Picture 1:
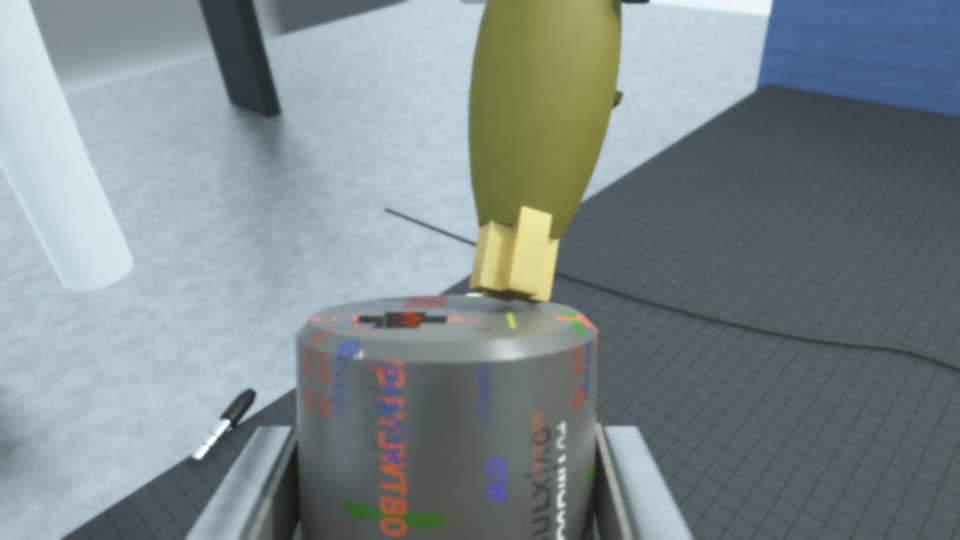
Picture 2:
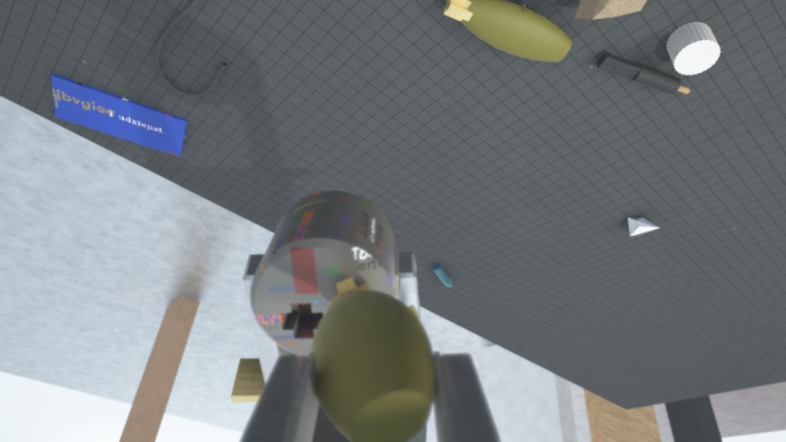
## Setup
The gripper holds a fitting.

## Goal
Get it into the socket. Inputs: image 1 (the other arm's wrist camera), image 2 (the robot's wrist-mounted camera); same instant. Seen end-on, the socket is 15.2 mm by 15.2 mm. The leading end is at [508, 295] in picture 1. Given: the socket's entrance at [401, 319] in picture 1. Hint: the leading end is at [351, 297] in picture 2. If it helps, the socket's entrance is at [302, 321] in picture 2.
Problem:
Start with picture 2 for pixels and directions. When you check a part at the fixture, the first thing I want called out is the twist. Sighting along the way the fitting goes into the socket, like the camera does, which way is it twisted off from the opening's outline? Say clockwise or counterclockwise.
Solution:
counterclockwise
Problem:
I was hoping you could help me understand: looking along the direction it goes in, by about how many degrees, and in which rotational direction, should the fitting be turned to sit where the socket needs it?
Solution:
19° clockwise
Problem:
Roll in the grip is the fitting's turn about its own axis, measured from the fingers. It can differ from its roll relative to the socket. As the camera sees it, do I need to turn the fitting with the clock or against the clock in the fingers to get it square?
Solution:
with
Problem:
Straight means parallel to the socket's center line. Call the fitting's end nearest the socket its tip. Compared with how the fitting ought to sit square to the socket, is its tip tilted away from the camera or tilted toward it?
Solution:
Away from the camera
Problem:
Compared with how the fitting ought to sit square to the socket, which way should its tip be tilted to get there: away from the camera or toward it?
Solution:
Toward it
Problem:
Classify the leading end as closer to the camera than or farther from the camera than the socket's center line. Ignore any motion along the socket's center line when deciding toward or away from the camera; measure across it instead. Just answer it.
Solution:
Closer
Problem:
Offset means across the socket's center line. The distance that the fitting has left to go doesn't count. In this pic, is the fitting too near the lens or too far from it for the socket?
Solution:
Too near
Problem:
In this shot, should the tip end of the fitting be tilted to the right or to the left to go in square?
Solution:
It should be tilted to the right.
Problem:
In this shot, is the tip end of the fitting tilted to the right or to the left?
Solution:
It's tilted to the left.
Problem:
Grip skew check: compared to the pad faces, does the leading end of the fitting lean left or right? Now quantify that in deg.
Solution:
10 degrees left
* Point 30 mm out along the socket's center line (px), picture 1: [398, 135]
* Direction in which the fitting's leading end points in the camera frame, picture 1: [-0.17, 0.96, -0.20]
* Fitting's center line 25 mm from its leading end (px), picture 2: [358, 320]
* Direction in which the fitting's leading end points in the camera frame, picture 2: [-0.17, -0.12, 0.98]
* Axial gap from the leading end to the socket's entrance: 2.5 mm
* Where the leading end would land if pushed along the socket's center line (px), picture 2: [352, 293]
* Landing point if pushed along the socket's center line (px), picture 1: [508, 308]
